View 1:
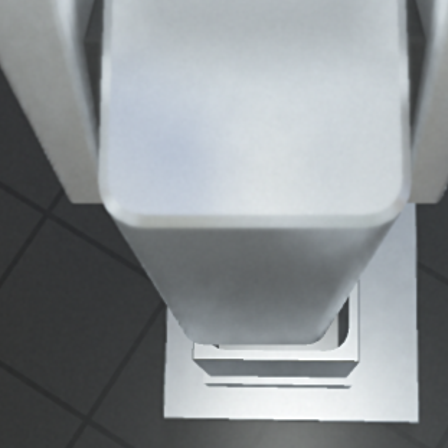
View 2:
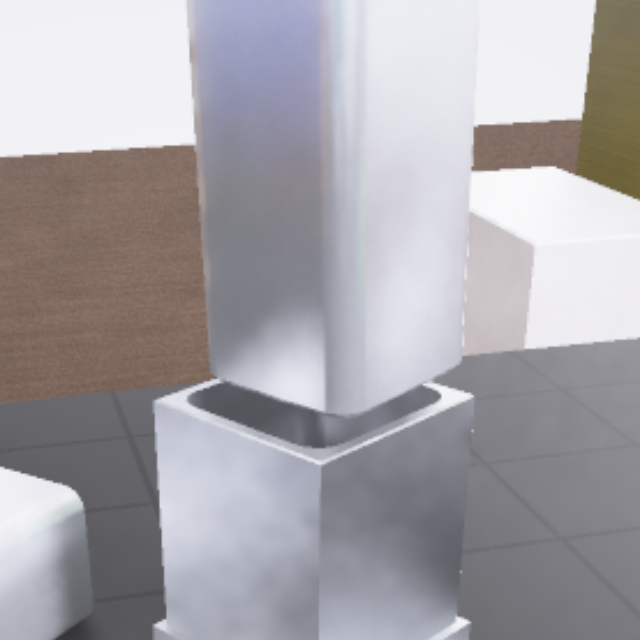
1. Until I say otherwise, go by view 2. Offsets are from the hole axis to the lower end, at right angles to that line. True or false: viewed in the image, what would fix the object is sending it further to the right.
False
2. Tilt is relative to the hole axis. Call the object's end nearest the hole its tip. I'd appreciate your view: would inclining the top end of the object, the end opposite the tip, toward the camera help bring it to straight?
No
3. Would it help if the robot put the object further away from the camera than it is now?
No
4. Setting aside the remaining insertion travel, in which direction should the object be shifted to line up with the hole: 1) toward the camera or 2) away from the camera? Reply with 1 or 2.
1
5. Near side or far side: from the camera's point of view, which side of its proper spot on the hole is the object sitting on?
Far side
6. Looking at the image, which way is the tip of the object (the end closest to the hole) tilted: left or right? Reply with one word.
right
